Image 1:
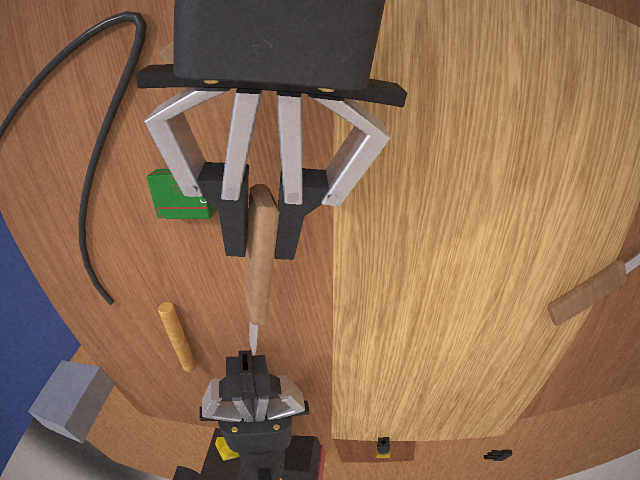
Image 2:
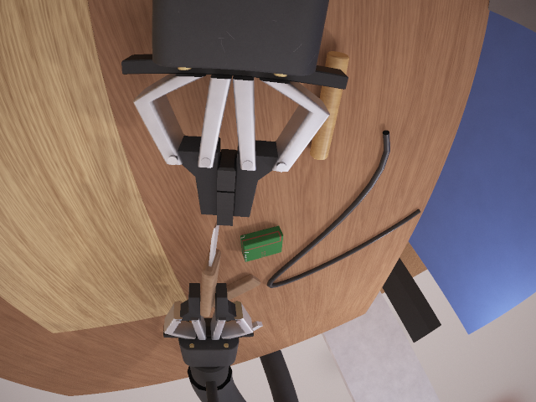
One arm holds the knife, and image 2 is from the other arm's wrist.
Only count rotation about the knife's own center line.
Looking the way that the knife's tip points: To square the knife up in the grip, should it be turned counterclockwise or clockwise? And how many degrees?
16 deg clockwise
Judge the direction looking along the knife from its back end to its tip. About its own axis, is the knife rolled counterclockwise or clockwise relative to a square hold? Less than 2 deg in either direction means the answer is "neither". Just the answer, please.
counterclockwise
